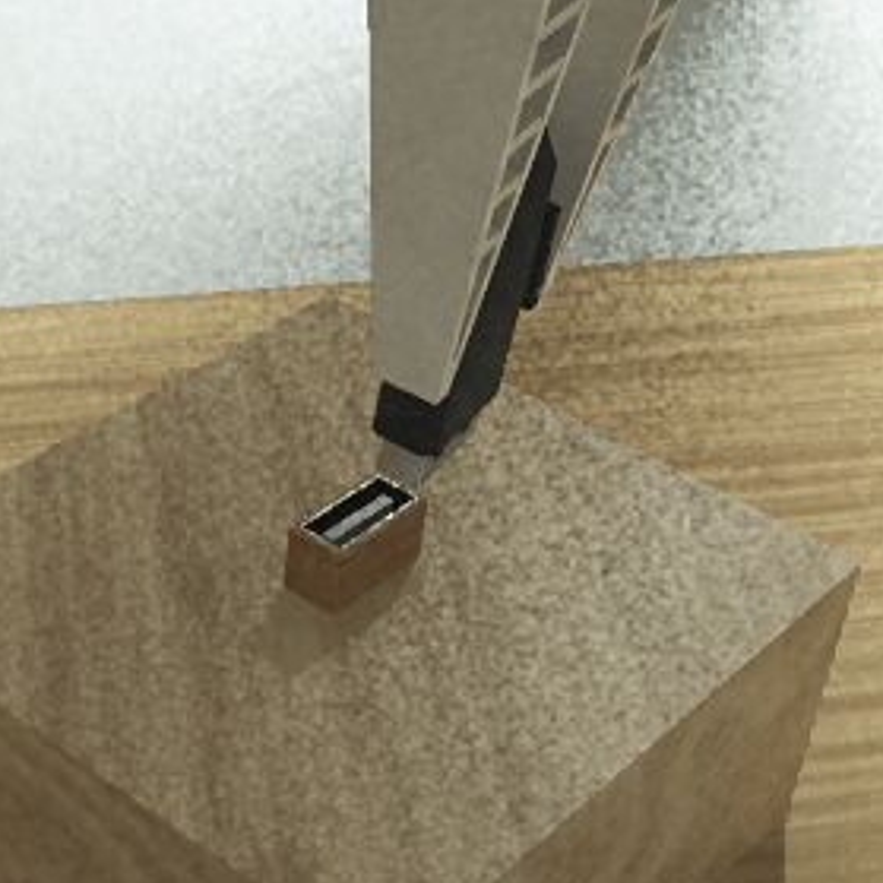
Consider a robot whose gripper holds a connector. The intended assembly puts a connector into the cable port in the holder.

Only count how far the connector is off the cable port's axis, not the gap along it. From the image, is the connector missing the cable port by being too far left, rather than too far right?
No

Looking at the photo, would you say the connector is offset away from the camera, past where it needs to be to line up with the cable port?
No

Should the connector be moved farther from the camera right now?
Yes

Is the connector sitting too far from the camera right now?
No

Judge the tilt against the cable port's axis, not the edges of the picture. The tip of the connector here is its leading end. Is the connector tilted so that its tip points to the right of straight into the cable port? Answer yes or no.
no

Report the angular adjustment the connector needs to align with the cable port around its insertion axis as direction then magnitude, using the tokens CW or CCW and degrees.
CW 10

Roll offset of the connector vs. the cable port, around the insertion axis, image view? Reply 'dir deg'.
ccw 10

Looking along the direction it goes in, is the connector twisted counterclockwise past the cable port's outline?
Yes.
